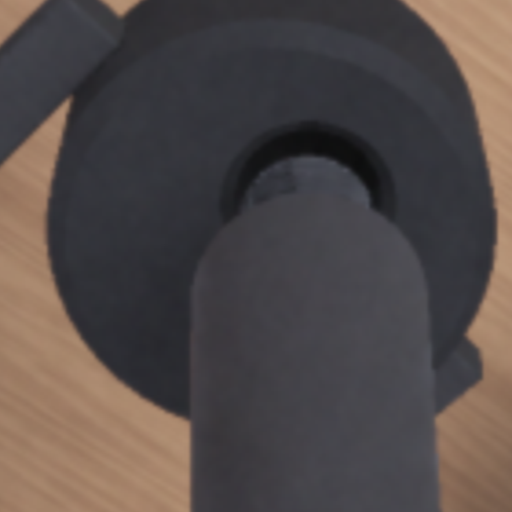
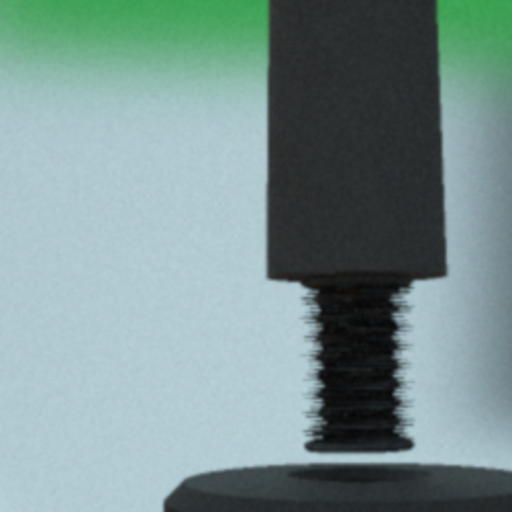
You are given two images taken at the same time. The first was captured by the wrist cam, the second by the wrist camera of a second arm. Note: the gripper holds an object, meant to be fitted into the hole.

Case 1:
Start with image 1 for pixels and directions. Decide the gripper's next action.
It's lined up and straight, so push it straight in.
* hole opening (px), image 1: x=308, y=205
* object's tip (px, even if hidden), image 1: x=307, y=218
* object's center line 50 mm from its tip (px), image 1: x=312, y=422
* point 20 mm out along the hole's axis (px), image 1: x=310, y=278
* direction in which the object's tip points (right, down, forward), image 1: [-0.01, -0.50, 0.87]
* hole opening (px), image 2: x=358, y=474
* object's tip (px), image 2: x=359, y=450
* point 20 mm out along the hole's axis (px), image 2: x=358, y=327
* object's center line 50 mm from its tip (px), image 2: x=353, y=74
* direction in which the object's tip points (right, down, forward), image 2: [0.01, 0.99, 0.11]
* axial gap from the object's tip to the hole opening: 0.3 cm
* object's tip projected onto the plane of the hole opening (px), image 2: x=359, y=474
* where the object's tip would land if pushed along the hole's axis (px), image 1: x=306, y=207
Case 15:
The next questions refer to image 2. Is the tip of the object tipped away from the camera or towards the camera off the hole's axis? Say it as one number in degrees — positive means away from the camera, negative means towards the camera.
-1
